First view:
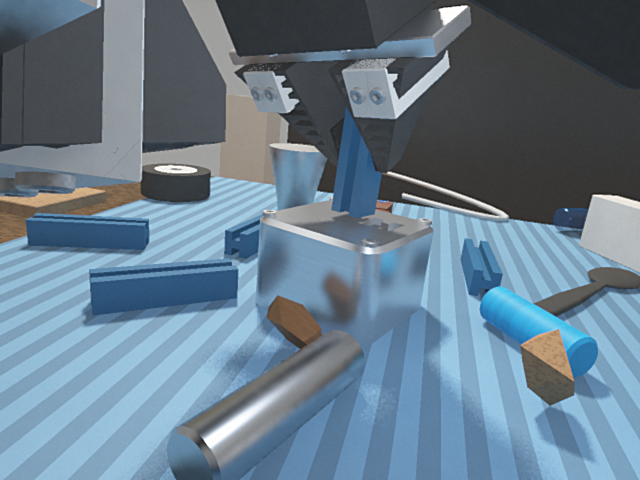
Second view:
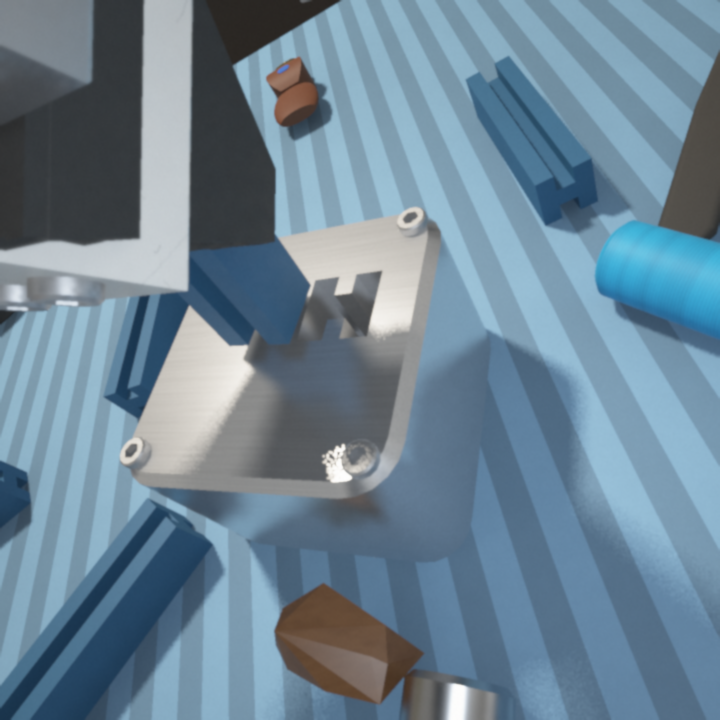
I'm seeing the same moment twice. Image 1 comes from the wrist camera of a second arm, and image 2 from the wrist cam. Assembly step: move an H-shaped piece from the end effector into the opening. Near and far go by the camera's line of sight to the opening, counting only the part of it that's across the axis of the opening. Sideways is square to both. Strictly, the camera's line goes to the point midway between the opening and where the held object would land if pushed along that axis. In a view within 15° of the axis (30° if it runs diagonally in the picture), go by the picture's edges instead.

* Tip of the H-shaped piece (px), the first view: [353, 212]
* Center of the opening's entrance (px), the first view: [381, 224]
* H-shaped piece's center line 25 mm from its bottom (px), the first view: [362, 155]
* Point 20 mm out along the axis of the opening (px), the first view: [388, 177]
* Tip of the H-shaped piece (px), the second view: [270, 315]
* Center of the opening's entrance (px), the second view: [339, 306]
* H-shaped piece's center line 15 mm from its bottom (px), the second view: [226, 262]
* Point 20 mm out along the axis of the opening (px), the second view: [283, 232]
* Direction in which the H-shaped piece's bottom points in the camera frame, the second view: [0.39, 0.55, 0.74]
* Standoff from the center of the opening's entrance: 2.6 mm
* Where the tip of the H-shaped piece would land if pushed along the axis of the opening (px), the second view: [277, 323]
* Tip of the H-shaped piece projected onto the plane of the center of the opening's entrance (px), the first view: [352, 217]
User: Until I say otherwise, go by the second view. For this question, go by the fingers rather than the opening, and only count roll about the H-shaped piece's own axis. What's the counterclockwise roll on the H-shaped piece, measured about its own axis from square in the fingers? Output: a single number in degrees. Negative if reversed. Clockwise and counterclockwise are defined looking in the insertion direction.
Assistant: +4.4
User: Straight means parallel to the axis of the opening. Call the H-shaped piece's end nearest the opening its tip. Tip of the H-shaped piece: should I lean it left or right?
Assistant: Right.
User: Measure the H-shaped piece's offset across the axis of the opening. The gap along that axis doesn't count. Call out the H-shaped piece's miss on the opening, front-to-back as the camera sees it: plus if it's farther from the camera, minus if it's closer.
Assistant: +7.7 mm
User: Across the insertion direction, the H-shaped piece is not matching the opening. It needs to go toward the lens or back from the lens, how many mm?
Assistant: Toward the lens, 7.7 mm.
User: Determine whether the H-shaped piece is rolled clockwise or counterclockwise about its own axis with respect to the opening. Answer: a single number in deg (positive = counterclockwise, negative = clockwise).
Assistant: -1.6
